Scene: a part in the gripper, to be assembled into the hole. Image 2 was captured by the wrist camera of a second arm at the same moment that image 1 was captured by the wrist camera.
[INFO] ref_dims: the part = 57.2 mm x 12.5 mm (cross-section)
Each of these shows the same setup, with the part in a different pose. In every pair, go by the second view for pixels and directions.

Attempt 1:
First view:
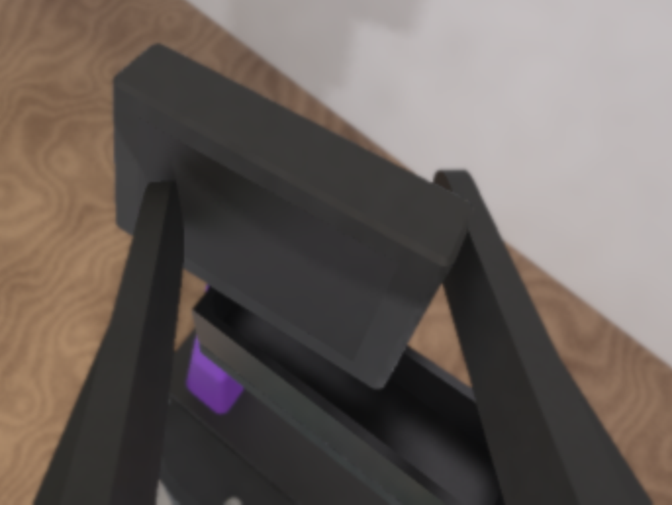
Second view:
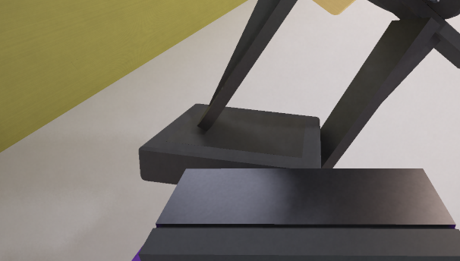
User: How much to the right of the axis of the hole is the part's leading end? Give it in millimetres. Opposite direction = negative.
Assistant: -23
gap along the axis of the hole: 7 mm

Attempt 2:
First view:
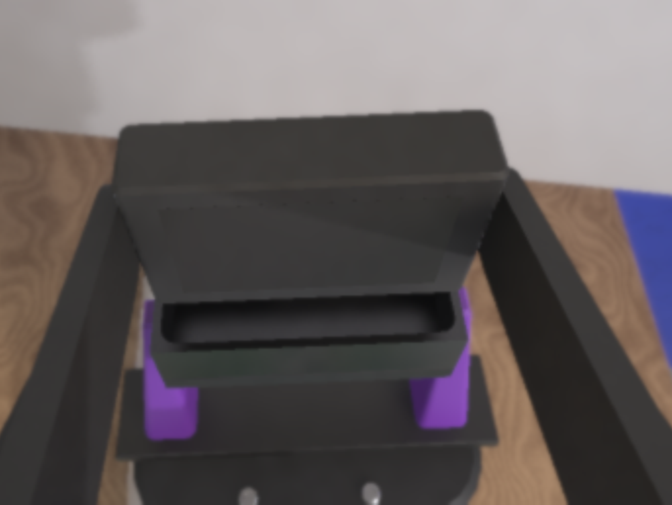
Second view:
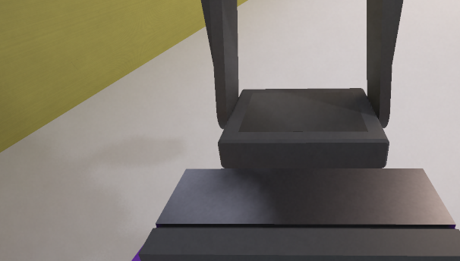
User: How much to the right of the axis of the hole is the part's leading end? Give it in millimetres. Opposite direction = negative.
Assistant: 0
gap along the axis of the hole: 16 mm
